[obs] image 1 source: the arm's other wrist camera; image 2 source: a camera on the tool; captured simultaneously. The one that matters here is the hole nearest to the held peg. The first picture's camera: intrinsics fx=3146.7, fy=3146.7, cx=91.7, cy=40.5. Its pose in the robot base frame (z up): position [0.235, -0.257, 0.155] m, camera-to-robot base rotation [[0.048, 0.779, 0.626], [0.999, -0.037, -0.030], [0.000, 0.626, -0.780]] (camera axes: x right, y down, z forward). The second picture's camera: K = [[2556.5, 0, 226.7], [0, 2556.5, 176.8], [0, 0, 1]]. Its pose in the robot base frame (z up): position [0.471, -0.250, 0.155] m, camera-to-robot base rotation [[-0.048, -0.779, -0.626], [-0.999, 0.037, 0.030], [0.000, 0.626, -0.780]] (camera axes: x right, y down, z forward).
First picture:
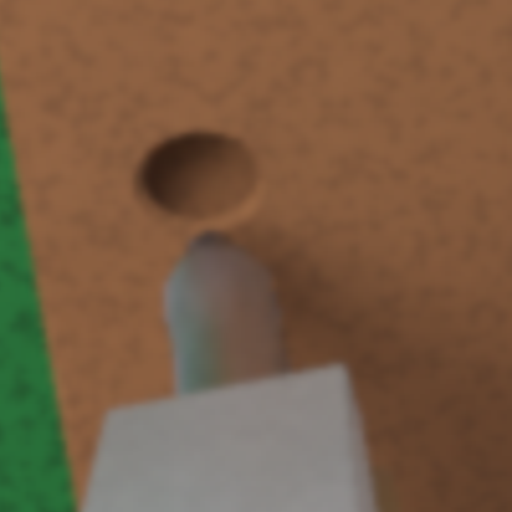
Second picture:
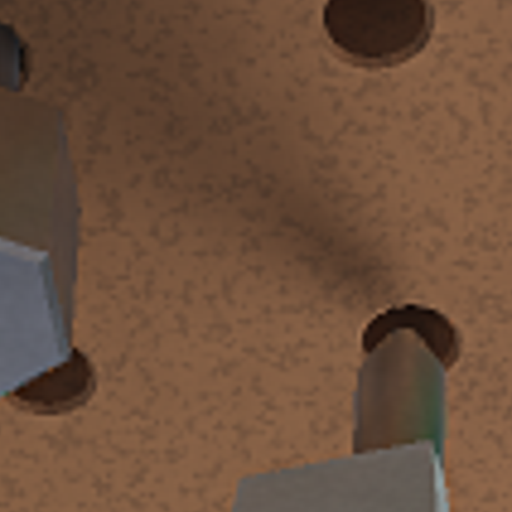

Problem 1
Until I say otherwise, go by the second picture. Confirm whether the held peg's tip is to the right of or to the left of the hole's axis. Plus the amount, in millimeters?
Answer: 0 mm
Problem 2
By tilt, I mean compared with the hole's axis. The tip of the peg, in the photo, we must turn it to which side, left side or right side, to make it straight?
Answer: left
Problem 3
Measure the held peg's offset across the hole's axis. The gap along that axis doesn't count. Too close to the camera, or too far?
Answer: Too close.
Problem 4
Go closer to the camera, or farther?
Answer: Farther.
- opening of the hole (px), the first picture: (200, 182)
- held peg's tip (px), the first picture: (211, 247)
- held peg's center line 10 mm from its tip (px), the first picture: (232, 375)
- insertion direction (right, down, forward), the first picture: [0.00, -0.63, 0.78]
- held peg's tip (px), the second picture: (403, 342)
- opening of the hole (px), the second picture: (408, 344)
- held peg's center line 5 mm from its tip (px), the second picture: (401, 393)
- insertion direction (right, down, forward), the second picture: [0.00, -0.63, 0.78]
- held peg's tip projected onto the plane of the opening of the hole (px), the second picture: (401, 317)
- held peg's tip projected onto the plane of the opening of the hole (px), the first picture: (210, 216)
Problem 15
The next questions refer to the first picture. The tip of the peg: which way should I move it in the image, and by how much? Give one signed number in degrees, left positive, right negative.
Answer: -5°
